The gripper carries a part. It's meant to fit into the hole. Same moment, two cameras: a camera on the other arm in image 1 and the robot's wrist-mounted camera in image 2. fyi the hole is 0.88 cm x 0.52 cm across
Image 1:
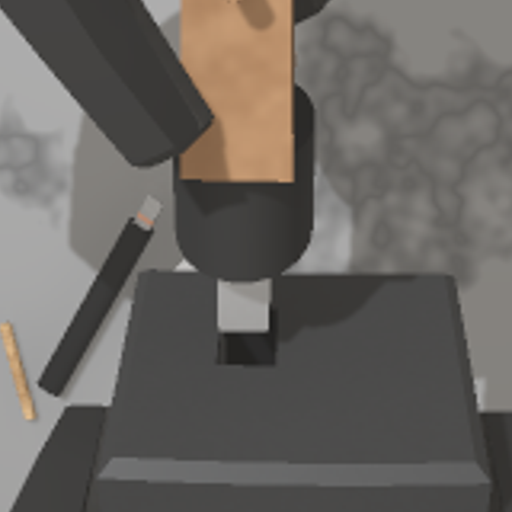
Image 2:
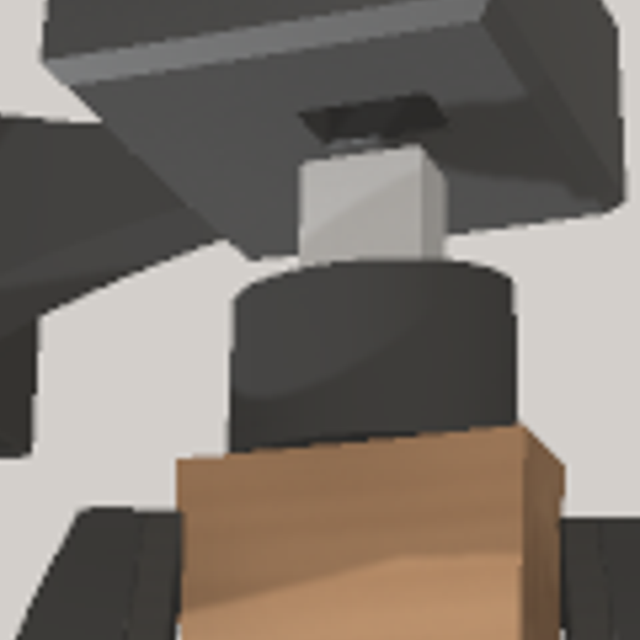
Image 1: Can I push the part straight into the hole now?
Yes. It's lined up and straight, so push it straight in.
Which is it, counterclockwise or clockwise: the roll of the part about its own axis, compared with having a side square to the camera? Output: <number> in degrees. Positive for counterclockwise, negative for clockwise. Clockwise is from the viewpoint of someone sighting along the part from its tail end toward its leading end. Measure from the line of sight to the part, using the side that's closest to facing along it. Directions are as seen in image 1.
-3
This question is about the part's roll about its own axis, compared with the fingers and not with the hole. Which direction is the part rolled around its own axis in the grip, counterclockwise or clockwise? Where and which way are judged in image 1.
Counterclockwise
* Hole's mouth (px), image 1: [248, 335]
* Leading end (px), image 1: [245, 305]
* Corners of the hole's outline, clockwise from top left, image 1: [223, 306], [276, 307], [274, 364], [218, 363]
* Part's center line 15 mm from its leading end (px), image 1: [243, 167]
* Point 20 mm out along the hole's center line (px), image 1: [246, 152]
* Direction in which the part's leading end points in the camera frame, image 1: [-0.02, 0.94, 0.34]
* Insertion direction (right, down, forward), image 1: [-0.02, 0.94, 0.35]
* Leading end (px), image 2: [373, 167]
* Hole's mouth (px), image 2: [376, 120]
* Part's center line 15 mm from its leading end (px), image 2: [371, 385]
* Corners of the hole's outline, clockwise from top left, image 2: [299, 113], [427, 93], [452, 127], [328, 146]
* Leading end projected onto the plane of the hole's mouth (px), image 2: [374, 119]
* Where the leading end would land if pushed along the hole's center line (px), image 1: [245, 335]
